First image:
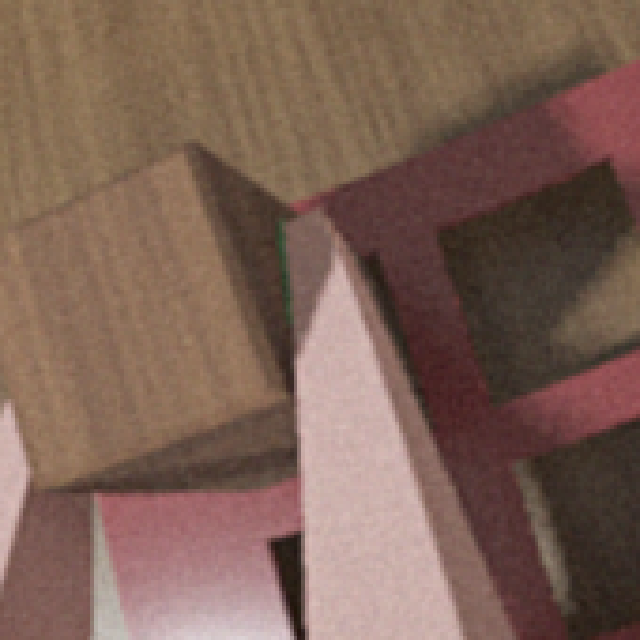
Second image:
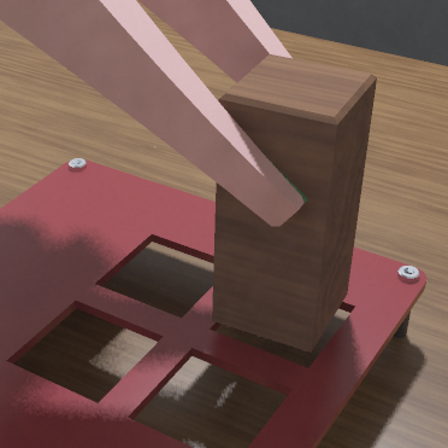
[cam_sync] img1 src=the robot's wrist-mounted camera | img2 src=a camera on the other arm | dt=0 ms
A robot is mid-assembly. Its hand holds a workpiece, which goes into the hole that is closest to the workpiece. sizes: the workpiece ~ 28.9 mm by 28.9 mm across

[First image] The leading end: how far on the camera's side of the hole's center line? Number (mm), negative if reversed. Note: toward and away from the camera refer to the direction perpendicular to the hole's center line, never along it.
1
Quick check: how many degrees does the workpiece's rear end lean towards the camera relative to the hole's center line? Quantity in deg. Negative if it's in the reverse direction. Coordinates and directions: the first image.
-1
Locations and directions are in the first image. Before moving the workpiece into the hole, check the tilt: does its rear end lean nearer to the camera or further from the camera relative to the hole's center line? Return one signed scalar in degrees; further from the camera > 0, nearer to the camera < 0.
1
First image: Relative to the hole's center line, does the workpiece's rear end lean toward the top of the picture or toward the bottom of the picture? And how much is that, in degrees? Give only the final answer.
1° down
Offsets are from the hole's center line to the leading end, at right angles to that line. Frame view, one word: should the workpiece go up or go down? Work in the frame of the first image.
up
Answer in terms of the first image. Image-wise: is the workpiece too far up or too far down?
Too far down
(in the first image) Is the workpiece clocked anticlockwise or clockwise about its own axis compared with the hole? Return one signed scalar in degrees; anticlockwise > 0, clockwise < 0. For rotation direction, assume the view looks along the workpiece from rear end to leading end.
5
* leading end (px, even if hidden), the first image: (313, 374)
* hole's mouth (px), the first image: (315, 369)
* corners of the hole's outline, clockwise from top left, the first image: (206, 311), (378, 250), (435, 428), (250, 485)
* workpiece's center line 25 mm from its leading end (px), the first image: (257, 360)
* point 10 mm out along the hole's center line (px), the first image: (297, 363)
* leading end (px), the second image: (280, 310)
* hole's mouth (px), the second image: (283, 317)
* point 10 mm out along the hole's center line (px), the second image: (285, 289)
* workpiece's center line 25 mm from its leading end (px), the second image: (287, 235)
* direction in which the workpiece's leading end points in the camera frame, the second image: [-0.01, 0.81, 0.59]
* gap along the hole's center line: 2 mm
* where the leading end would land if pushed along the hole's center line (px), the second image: (280, 316)
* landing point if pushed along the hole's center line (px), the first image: (317, 375)
